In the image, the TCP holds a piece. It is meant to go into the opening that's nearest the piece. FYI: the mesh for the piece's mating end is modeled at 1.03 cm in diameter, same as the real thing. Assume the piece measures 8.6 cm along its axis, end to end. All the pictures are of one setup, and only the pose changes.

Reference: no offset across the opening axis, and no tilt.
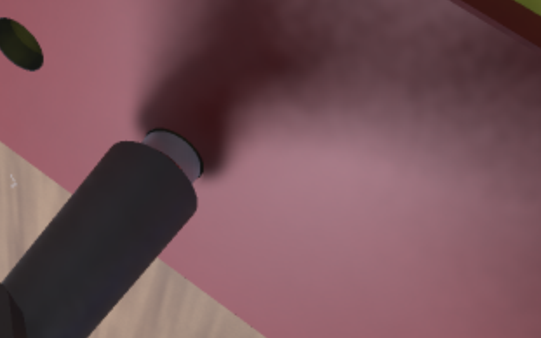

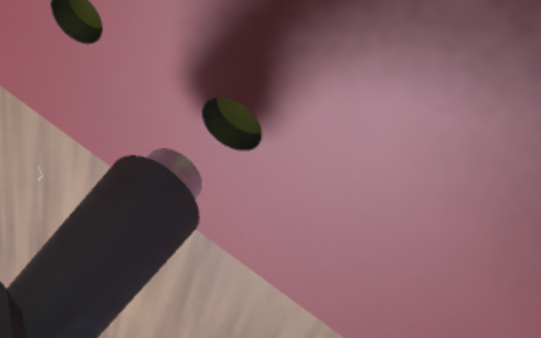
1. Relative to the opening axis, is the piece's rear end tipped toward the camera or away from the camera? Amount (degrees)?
toward, 2°

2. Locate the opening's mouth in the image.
[231, 124]

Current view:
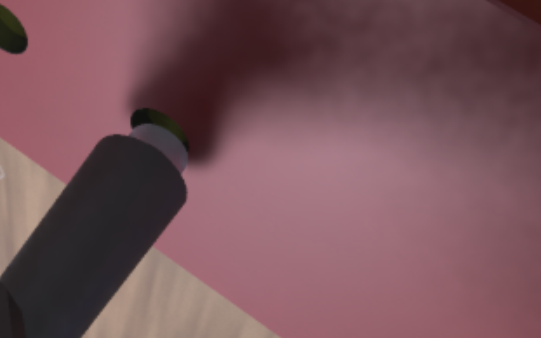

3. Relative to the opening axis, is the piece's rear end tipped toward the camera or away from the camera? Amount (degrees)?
toward, 1°

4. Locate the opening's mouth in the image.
[159, 134]

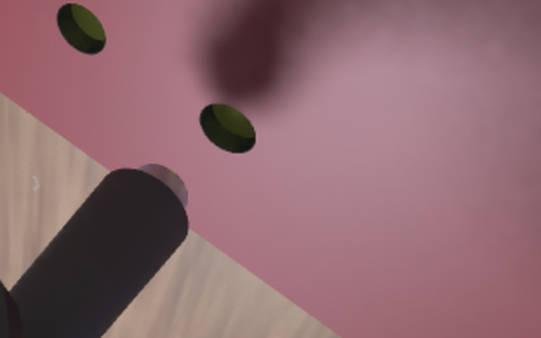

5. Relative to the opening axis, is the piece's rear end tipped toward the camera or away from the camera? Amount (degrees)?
toward, 7°

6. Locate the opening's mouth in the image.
[227, 128]

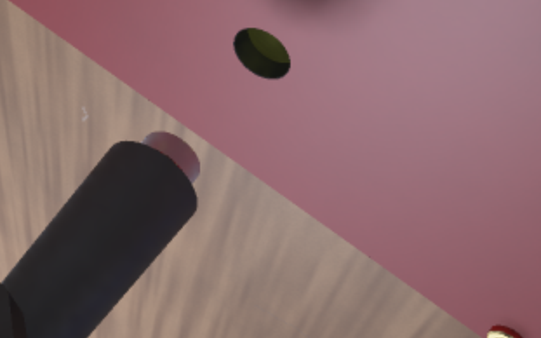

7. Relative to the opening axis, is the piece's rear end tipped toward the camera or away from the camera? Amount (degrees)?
toward, 3°

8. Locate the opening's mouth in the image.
[261, 54]

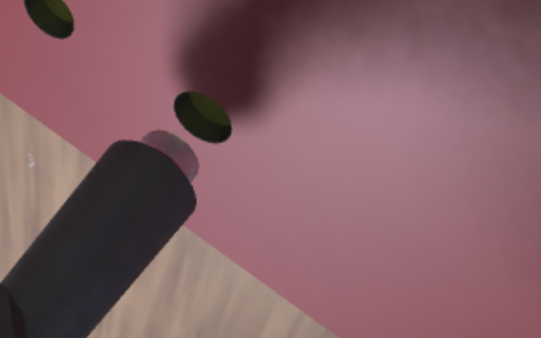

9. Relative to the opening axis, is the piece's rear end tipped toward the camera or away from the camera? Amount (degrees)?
0°

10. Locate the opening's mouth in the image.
[202, 117]

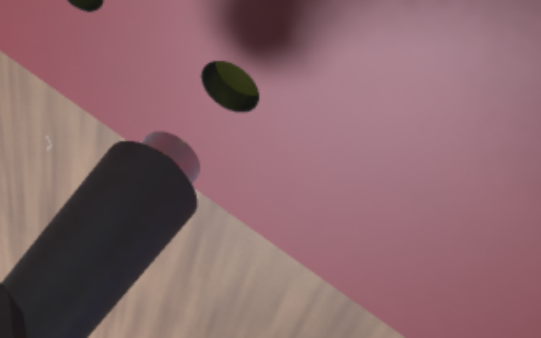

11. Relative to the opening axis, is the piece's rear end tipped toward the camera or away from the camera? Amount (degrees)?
0°

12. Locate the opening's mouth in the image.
[229, 87]

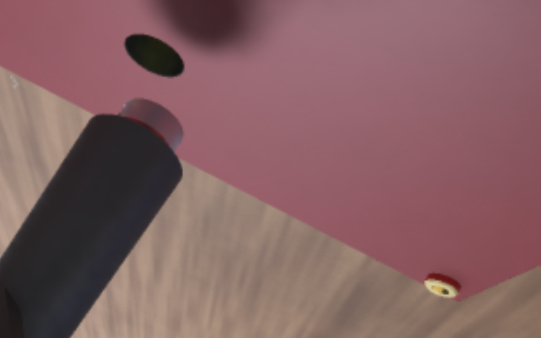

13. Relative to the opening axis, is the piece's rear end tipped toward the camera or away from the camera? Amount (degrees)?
toward, 4°

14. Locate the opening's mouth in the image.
[154, 56]
